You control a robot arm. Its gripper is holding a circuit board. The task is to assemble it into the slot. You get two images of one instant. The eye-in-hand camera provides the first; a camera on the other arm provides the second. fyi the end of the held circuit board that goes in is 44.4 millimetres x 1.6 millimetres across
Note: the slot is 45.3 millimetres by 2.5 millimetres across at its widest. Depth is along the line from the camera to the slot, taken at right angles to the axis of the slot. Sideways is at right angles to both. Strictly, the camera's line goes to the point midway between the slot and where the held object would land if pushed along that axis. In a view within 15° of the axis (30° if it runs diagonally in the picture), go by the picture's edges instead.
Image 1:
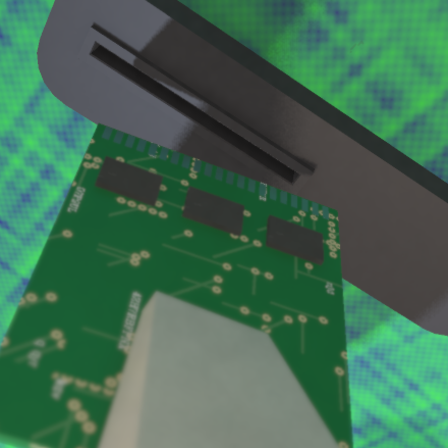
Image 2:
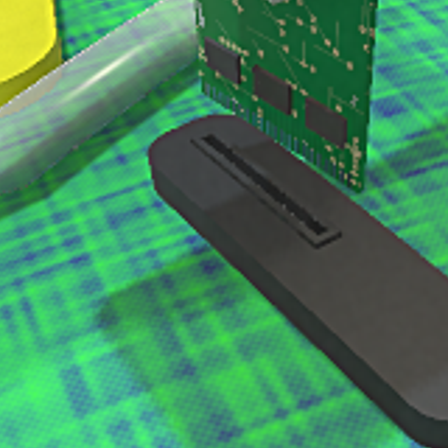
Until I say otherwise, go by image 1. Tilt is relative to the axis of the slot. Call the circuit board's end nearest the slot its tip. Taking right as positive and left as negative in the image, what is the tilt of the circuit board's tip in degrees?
-7°
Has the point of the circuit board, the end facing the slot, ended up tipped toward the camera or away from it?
Toward the camera
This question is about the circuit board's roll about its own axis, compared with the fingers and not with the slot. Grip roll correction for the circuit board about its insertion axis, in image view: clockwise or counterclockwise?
clockwise
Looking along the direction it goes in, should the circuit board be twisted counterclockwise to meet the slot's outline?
No.
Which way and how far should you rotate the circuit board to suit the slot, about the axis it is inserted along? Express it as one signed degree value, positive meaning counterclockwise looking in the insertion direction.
-10°
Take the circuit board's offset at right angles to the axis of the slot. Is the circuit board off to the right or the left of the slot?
It's off to the right.
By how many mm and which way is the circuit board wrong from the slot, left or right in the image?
8 mm right
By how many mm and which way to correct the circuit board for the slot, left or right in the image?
8 mm left
